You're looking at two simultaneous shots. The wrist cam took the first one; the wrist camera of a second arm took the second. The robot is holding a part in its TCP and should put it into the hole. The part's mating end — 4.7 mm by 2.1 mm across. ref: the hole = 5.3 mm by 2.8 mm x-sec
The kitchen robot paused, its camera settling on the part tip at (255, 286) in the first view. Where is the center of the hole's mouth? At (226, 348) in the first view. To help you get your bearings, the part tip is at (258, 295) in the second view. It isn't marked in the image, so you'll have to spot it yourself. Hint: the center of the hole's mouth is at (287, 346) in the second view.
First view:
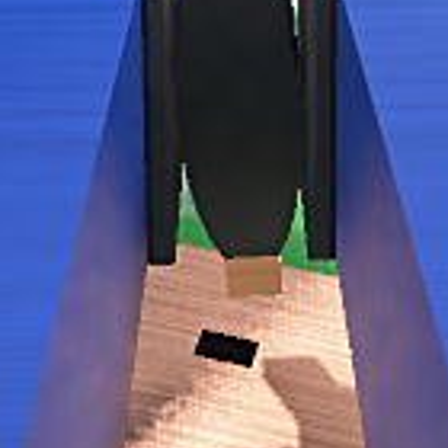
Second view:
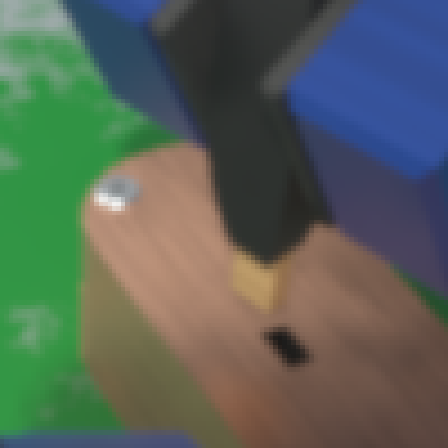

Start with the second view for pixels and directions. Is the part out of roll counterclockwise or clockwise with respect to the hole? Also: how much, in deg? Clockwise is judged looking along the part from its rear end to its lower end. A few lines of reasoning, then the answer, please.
Across its lower end, its midline runs from (239, 282) to (277, 309)
Matched to the hole, that would run from (245, 278) to (271, 312)
So it's rolled about 17° counterclockwise
So: counterclockwise, 17°
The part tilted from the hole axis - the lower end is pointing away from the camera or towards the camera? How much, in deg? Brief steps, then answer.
Lower end at (258, 295)
30 mm back along its center line: (297, 24)
If it were straight, that would be at (296, 11)
The difference has a component of 12.7 px towards the camera
At about 7.41 px/mm, that's 12.7 / 7.41 = 1.7 mm
Its rear end leans asin(1.7 / 30) = 3° that way, so its lower end points away from the camera
So: away, 3°
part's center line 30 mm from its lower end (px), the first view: (234, 24)
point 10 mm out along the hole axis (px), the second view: (300, 266)
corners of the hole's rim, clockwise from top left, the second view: (259, 332), (285, 323), (315, 359), (289, 369)
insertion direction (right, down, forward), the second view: [0.05, 0.66, 0.75]
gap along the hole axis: 6.0 mm
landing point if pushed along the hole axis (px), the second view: (251, 342)
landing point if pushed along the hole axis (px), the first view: (255, 328)
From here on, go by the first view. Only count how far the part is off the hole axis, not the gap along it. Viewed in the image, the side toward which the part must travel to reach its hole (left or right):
Left
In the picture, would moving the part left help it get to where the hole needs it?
Yes
